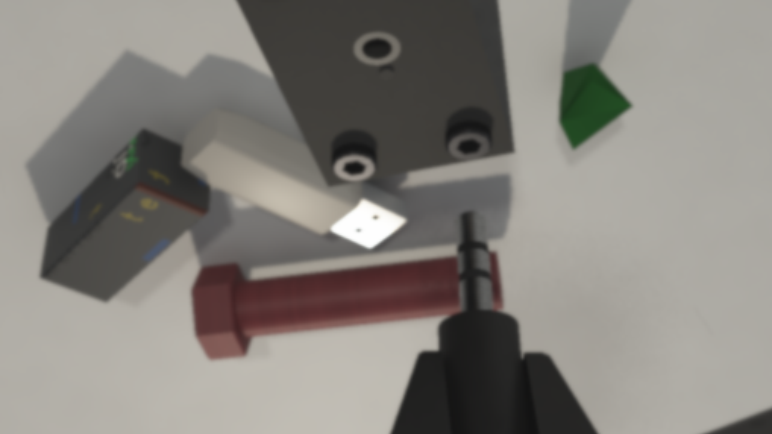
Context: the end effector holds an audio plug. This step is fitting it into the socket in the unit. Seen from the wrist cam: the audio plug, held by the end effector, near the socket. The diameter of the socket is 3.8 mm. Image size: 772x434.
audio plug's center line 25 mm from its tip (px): [484, 423]
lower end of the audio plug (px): [470, 216]
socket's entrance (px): [377, 48]
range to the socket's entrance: 16.6 cm
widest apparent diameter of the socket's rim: 30 px
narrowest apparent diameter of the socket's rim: 21 px
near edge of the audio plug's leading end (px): [470, 211]

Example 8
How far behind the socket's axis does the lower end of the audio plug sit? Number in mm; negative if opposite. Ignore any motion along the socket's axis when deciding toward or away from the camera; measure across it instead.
-0.5

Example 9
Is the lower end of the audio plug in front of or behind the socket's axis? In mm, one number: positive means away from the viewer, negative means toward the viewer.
-0.5
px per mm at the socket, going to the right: 7.9

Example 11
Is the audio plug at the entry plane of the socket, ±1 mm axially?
no

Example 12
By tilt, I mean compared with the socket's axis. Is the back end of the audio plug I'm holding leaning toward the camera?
No.

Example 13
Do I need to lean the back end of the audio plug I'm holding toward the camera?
Yes.
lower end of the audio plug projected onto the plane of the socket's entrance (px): [456, 40]
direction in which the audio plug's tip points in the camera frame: [0.00, -0.85, 0.52]
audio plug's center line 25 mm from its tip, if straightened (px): [486, 413]
